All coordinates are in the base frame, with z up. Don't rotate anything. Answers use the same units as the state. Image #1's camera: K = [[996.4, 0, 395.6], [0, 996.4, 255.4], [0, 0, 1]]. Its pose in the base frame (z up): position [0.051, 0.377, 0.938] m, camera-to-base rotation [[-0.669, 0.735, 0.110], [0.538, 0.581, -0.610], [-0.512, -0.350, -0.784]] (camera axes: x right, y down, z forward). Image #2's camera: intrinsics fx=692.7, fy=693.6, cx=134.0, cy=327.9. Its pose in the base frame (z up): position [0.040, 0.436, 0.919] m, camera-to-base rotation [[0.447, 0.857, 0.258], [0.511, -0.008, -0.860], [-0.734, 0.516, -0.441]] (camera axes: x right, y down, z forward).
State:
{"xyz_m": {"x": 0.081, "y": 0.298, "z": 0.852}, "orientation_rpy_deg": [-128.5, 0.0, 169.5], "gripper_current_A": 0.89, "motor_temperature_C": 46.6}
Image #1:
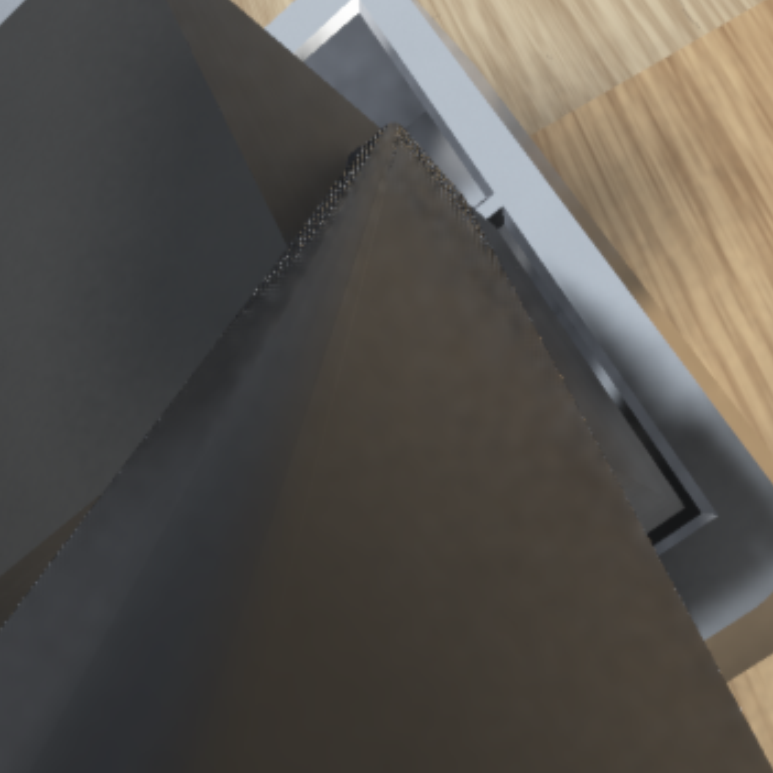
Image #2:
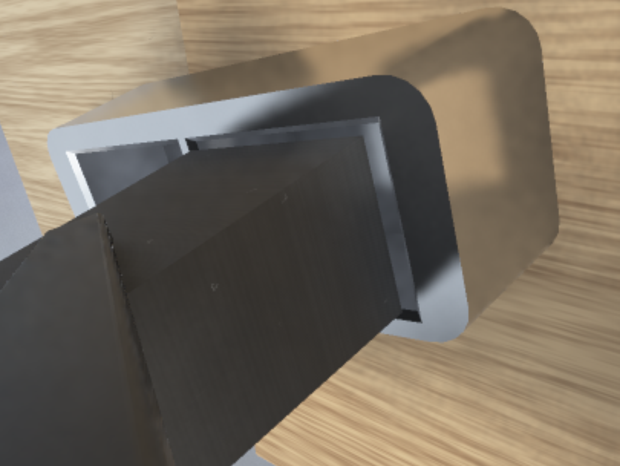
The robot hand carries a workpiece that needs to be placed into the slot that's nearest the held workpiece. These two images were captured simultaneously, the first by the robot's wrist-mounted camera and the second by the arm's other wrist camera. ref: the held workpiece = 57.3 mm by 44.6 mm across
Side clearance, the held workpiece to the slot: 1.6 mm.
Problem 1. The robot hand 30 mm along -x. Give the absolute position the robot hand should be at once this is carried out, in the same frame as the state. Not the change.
{"x": 0.051, "y": 0.298, "z": 0.852}

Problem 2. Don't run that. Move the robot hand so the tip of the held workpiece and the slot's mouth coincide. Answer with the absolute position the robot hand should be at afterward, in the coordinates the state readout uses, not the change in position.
{"x": 0.082, "y": 0.297, "z": 0.849}
